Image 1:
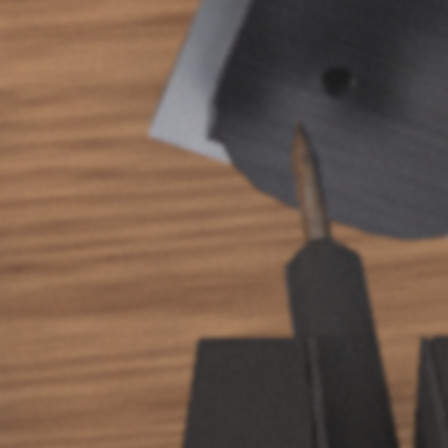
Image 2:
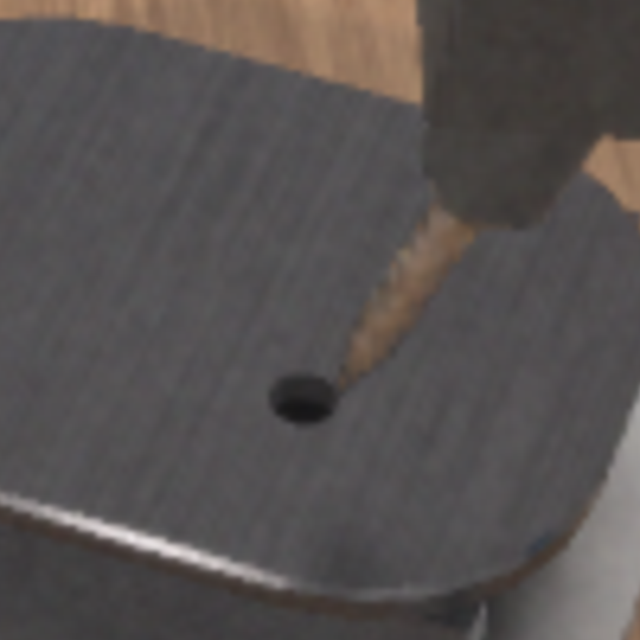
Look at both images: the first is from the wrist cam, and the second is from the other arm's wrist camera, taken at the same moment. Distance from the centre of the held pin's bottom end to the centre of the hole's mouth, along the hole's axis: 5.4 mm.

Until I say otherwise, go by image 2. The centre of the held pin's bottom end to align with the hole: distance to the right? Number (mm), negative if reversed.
-1.7
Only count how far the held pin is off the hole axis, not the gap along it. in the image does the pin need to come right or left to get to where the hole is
left
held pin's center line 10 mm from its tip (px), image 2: (432, 251)
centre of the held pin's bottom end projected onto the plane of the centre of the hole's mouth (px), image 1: (294, 92)
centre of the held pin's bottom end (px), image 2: (336, 393)
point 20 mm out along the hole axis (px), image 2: (329, 115)
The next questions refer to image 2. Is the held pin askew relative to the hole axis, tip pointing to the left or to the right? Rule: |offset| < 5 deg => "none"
left
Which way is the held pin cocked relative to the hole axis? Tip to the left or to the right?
left
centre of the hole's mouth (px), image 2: (303, 398)
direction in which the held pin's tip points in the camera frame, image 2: [-0.41, 0.62, 0.67]
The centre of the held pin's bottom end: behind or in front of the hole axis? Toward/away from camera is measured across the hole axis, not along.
in front
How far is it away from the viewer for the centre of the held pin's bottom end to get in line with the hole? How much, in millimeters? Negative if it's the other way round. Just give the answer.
4.4
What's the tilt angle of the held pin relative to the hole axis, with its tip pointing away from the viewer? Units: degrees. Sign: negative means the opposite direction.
-9
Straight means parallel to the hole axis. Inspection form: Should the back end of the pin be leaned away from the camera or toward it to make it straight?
The back end should be leaned 9° toward the camera.
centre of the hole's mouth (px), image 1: (338, 82)
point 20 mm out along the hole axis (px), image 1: (360, 201)
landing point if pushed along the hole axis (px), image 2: (329, 464)
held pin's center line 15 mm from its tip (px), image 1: (323, 265)
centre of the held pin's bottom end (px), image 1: (298, 121)
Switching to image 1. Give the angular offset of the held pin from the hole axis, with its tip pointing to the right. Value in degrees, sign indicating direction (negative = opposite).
-2
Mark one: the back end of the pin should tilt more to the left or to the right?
left
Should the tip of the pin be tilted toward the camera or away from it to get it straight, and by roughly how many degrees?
Away from the camera, 24°
